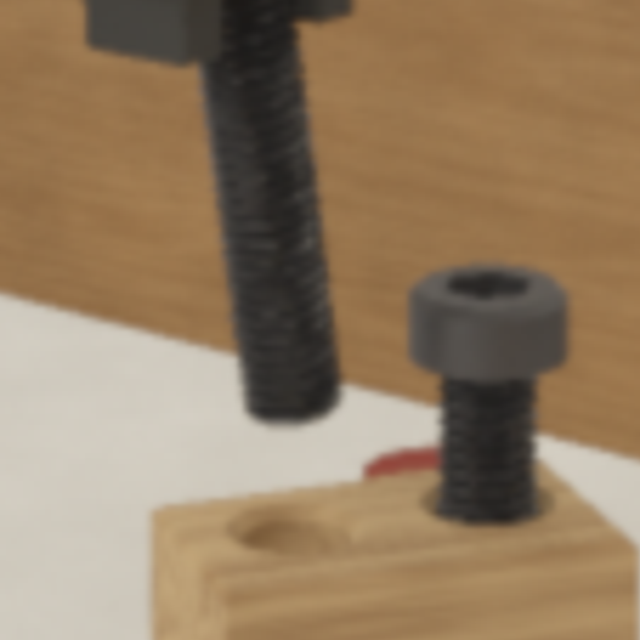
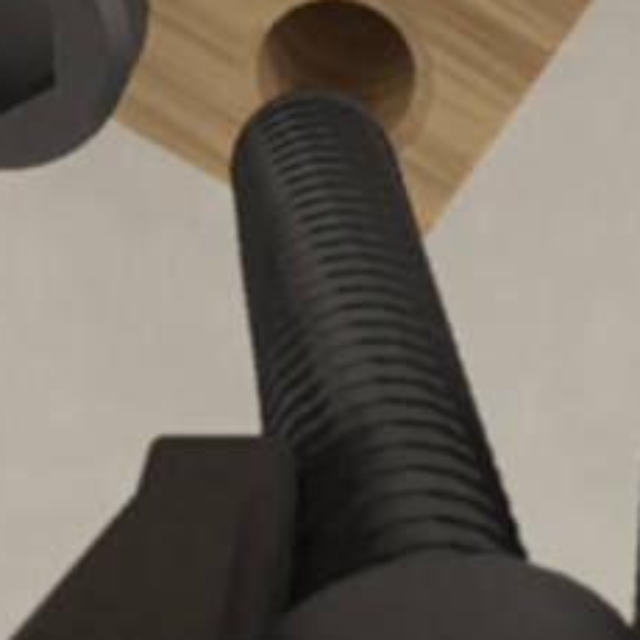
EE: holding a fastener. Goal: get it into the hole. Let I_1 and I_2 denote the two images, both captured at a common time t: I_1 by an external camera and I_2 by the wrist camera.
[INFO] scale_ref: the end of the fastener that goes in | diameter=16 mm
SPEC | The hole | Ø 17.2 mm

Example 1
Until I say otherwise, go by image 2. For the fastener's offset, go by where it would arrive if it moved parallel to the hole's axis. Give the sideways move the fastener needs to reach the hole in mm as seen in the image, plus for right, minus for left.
+0.7 mm

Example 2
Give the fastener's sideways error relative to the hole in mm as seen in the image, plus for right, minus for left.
-0.7 mm

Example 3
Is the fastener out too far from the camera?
Yes

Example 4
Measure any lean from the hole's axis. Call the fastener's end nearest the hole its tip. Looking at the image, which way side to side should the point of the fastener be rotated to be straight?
Right

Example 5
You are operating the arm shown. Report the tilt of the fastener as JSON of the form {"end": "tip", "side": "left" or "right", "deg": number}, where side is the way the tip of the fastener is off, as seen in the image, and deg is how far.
{"end": "tip", "side": "left", "deg": 9}

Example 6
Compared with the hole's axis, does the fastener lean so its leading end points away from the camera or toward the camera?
away

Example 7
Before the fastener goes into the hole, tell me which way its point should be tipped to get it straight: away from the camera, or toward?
Toward
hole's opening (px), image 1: [294, 528]
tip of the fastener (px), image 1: [293, 405]
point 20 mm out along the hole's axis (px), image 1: [293, 403]
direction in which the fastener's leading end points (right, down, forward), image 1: [0.11, 0.93, 0.36]
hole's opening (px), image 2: [334, 82]
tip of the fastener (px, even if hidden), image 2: [311, 162]
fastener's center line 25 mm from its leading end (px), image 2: [338, 282]
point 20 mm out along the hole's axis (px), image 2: [320, 159]
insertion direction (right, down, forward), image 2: [0.00, -0.50, 0.87]
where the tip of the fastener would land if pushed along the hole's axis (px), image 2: [326, 88]
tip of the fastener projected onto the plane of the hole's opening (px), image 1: [295, 525]
